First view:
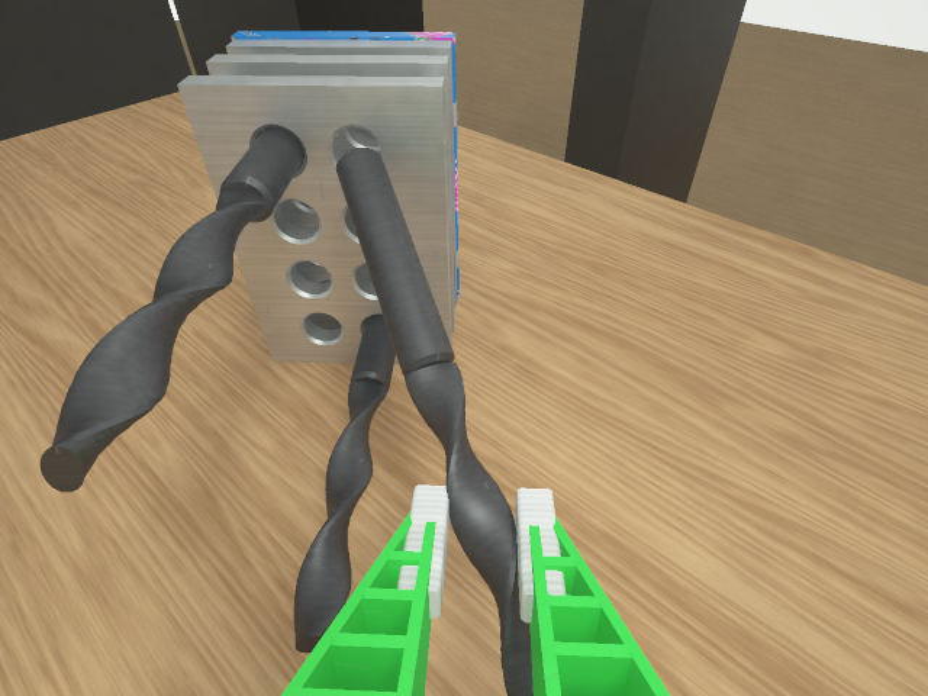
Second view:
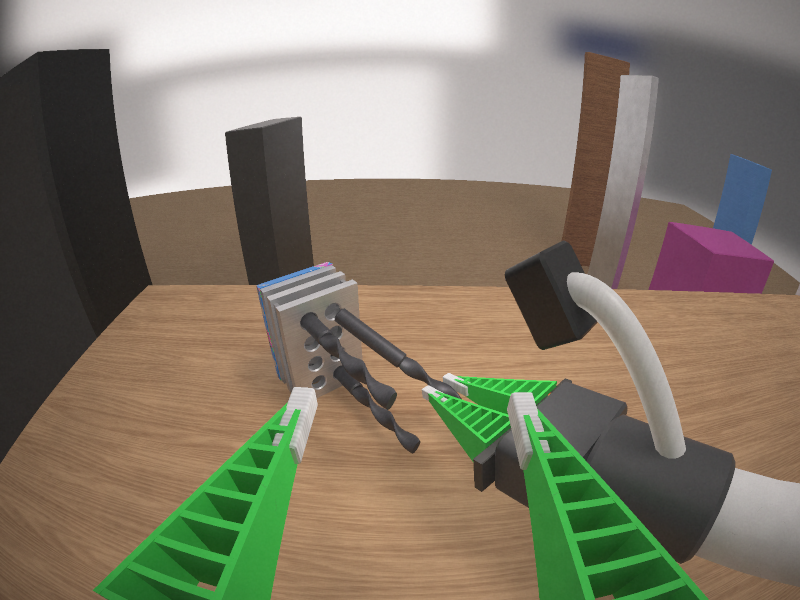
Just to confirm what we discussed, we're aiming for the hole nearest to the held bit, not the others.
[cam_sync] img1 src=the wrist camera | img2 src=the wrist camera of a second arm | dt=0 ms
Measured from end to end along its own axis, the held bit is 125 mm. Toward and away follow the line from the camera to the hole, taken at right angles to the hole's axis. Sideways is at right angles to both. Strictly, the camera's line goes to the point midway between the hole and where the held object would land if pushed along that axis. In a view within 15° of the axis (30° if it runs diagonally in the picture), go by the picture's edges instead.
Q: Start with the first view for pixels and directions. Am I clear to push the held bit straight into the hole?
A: No. Tilt the held bit's back end 31° left and 12° to the near side, pivoting on its leading end. Move the held bit 1.2 mm left and 1.0 mm to the far side. Then slide it straight in.
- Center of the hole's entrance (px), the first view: (356, 153)
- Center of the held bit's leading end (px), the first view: (358, 161)
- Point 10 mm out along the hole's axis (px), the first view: (348, 171)
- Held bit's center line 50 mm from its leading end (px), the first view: (421, 343)
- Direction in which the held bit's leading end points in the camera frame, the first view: [-0.33, -0.88, 0.34]
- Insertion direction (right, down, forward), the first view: [0.04, -0.69, 0.73]
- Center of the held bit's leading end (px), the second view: (338, 313)
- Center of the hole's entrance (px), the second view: (333, 311)
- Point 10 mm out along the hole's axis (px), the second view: (340, 318)
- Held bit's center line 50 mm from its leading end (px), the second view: (395, 356)
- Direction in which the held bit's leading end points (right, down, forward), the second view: [-0.80, -0.58, 0.14]
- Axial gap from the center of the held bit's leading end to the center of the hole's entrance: 5.2 mm
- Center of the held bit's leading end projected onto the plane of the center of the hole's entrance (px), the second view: (334, 310)
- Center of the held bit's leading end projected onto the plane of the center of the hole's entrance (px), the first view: (362, 152)
